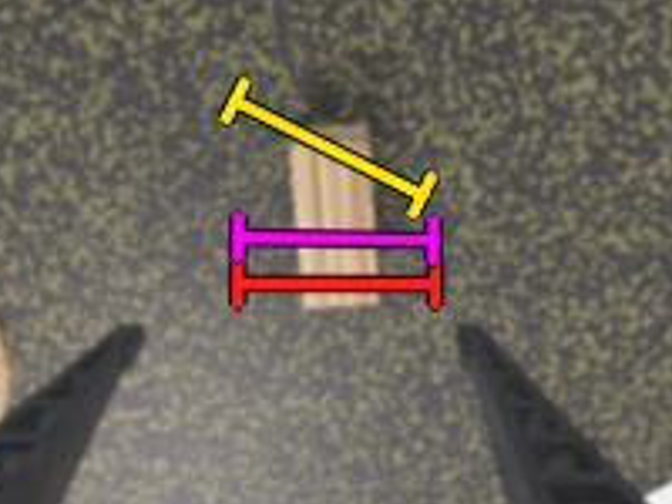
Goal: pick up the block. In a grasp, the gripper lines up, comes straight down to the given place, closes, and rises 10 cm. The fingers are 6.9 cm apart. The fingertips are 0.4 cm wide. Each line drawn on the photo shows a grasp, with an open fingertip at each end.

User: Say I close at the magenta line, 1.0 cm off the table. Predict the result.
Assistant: It's held firmly, and lifts cleanly.
